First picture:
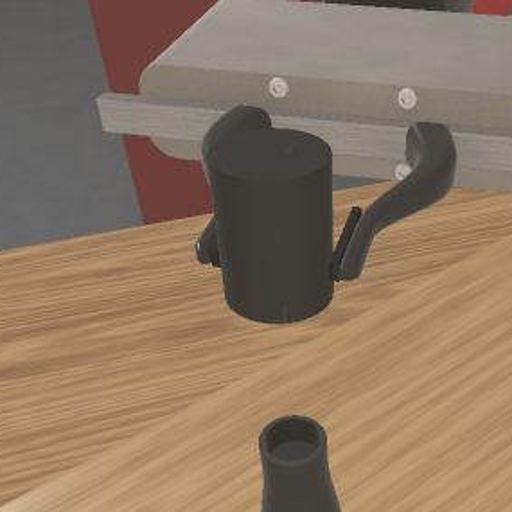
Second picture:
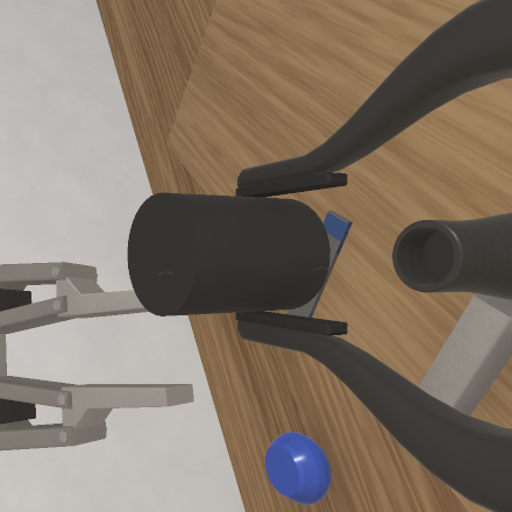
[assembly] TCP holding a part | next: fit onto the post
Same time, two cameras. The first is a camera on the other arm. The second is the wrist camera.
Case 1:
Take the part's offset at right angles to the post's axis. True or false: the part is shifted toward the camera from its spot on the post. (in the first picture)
False
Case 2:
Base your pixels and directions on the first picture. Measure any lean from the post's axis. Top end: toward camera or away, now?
away
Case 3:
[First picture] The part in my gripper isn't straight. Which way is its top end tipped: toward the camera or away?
Away from the camera.
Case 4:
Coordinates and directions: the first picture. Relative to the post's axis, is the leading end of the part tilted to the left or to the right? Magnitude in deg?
2° left
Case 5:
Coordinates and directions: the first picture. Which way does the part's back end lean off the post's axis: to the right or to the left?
right
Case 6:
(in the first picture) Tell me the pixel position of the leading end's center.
[279, 293]
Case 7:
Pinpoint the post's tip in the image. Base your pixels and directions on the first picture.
[292, 439]
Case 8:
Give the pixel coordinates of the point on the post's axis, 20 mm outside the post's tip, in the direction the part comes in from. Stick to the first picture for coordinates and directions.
[286, 383]
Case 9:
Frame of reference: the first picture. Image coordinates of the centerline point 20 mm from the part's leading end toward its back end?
[273, 207]
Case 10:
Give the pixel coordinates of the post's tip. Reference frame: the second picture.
[424, 256]
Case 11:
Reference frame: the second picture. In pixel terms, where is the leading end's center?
[283, 254]
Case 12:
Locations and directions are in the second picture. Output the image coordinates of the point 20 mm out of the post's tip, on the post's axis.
[359, 256]
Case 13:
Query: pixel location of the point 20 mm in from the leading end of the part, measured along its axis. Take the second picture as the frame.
[206, 254]
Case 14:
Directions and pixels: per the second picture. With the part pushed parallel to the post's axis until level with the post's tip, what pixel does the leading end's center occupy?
[438, 254]
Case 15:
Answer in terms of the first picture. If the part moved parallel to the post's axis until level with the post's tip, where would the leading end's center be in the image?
[294, 429]
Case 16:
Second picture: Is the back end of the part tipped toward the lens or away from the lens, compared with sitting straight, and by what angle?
Toward the lens, 5°
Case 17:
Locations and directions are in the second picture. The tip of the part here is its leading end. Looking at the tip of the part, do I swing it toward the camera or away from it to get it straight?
Toward
